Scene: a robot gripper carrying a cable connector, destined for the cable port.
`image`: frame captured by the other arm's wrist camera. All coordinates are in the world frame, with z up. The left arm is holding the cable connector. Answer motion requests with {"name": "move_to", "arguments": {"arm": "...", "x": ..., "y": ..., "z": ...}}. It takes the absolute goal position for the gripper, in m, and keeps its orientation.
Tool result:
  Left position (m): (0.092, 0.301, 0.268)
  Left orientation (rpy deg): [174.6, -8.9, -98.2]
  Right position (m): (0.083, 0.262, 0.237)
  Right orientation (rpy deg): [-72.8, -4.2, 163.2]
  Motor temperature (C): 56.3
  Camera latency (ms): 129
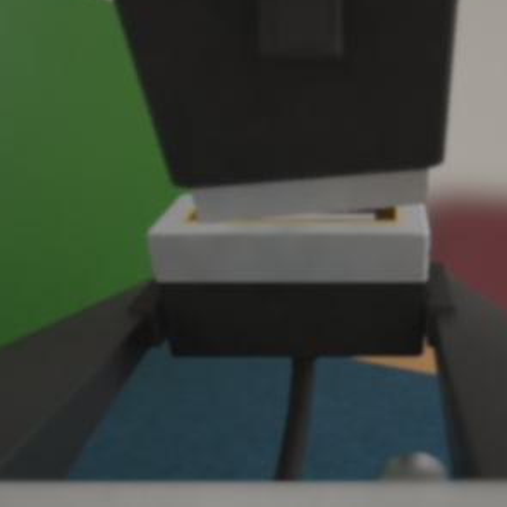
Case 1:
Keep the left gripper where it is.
{"name": "move_to", "arguments": {"arm": "left", "x": 0.092, "y": 0.301, "z": 0.268}}
